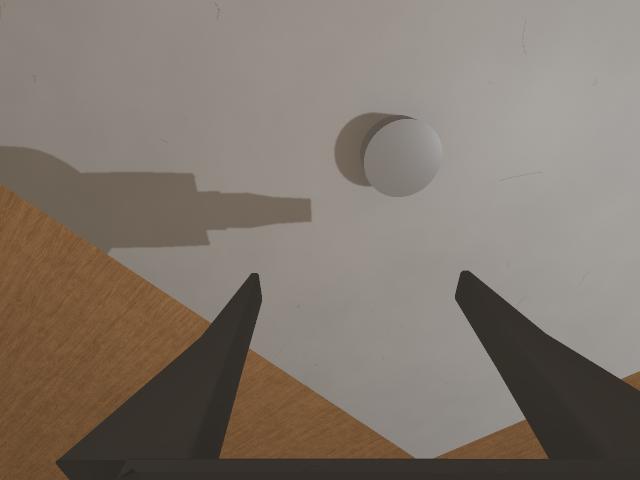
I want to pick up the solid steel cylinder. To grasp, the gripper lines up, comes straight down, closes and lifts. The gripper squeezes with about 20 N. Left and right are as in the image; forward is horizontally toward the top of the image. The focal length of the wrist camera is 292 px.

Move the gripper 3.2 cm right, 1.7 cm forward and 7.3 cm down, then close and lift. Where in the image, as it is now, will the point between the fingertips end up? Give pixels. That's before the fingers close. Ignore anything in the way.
(398, 193)

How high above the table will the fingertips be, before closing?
1.4 cm

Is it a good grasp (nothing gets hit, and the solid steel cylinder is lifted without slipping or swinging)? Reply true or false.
false

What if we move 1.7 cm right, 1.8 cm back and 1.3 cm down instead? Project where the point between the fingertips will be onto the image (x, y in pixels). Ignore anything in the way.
(386, 298)

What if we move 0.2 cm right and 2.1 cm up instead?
(368, 318)

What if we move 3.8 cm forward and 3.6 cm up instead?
(380, 254)
